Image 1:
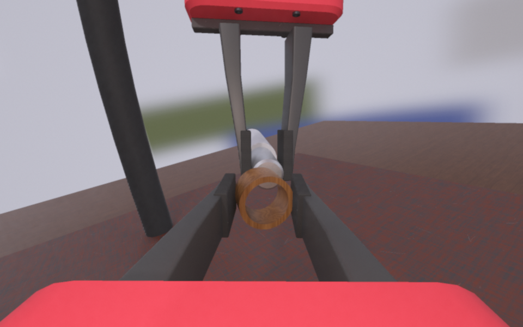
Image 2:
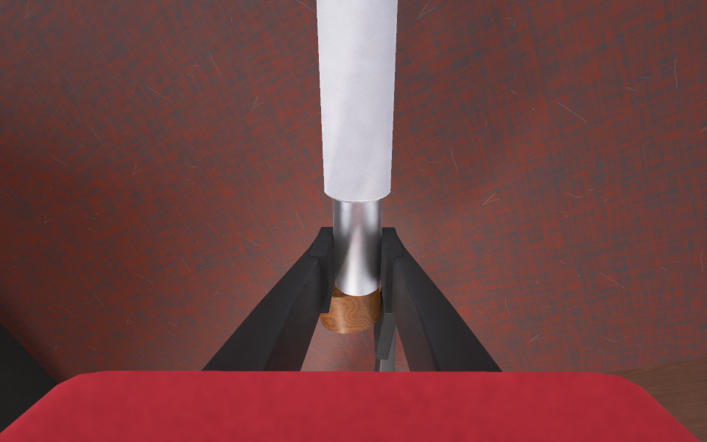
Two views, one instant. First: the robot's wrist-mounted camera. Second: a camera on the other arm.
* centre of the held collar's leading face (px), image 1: x=258, y=191
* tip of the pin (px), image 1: x=268, y=175
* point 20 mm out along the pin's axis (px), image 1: x=272, y=185
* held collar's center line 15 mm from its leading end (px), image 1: x=264, y=199
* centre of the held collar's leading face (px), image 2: x=345, y=277
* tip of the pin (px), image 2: x=357, y=284
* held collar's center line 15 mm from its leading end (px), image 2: x=349, y=302
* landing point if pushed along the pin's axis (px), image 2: x=345, y=273
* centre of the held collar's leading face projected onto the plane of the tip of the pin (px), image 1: x=258, y=189
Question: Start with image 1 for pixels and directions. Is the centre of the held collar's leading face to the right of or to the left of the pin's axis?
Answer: left
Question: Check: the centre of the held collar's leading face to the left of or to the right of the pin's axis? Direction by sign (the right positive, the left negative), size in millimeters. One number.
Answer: -9
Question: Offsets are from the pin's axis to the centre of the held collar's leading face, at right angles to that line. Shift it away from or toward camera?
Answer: Toward
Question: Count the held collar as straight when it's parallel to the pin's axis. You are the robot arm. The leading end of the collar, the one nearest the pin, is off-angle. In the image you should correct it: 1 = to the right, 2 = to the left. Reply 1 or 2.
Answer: 1
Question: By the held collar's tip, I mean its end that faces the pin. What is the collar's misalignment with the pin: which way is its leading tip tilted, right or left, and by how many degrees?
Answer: Left, 7 degrees
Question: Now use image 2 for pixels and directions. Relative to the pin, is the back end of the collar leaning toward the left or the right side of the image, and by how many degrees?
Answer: Toward the right side, 8 degrees
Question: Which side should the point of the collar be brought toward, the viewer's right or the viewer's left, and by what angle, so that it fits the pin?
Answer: The viewer's right, 8°
